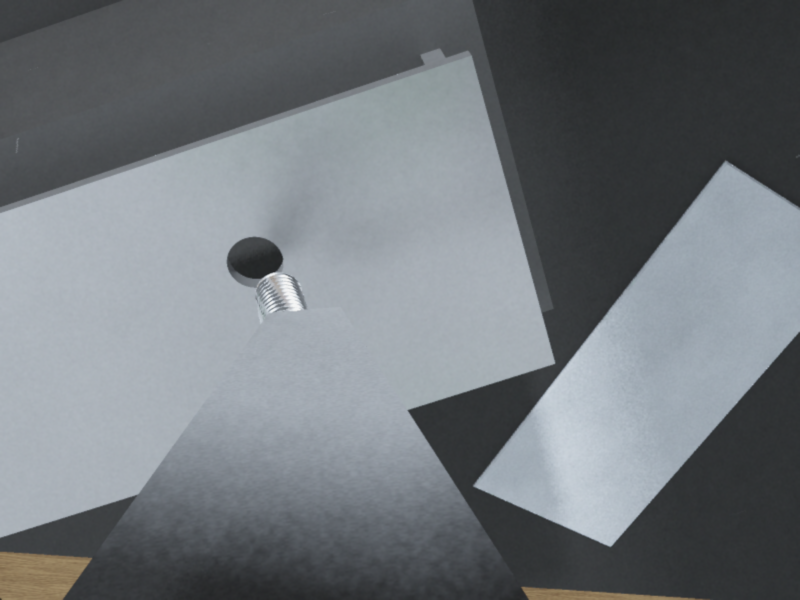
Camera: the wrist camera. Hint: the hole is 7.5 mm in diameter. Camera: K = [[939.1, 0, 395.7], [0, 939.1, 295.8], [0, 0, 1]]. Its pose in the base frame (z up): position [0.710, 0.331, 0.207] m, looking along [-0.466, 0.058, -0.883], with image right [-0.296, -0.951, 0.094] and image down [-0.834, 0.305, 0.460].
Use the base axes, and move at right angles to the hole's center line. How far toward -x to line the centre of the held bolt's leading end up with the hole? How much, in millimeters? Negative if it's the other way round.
-1

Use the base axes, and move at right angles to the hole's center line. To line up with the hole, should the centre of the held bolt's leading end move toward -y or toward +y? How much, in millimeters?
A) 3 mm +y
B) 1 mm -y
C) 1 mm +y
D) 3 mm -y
A

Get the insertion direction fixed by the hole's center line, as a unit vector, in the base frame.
[0.00, 0.00, -1.00]

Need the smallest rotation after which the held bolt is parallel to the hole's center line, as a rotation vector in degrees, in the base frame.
[-7, 3, 0]

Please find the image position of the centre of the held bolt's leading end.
(278, 292)

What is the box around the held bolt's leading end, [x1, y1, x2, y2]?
[255, 271, 301, 312]

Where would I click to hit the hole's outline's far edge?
(253, 287)

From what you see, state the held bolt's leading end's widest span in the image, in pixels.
46

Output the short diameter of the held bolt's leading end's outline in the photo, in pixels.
41

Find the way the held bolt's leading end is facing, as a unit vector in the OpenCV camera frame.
[-0.22, -0.46, 0.86]

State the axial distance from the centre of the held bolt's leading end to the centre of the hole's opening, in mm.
8

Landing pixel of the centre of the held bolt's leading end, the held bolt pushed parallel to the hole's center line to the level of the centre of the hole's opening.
(279, 264)

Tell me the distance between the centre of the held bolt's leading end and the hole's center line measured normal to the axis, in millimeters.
3
